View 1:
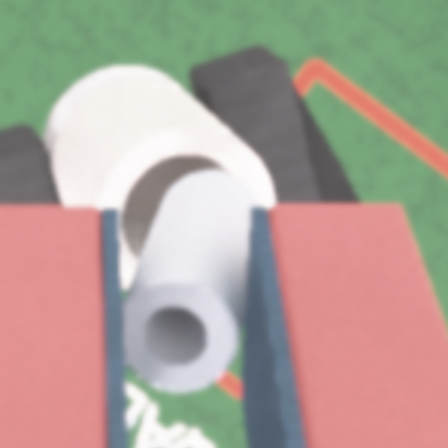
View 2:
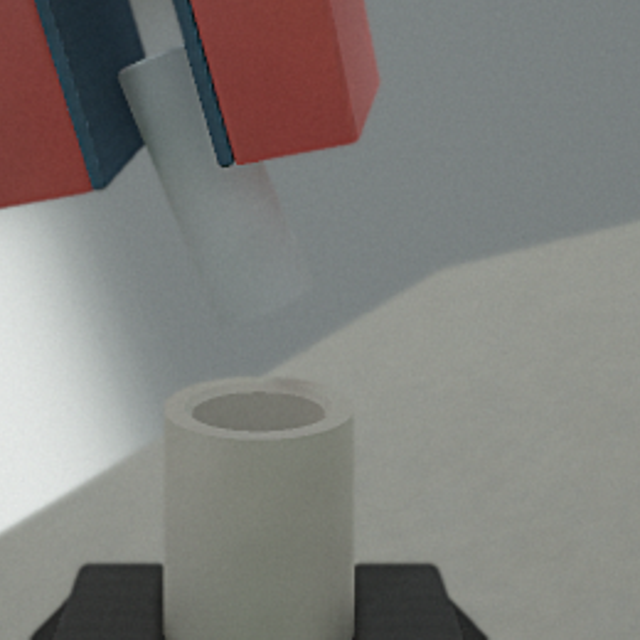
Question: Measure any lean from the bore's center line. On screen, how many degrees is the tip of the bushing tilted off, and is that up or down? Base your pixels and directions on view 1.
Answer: 3°, up
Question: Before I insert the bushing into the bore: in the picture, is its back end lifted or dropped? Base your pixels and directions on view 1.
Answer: Dropped
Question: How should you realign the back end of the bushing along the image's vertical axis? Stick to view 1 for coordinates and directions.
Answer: Tilt it up
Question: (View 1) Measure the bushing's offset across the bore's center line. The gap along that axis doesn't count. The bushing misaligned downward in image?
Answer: No
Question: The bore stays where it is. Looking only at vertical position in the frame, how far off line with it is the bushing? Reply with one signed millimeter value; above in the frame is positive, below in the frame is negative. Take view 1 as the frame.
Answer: +2 mm
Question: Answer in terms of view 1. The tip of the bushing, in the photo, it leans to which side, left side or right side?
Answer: right
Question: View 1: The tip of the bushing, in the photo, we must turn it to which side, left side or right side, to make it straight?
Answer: left
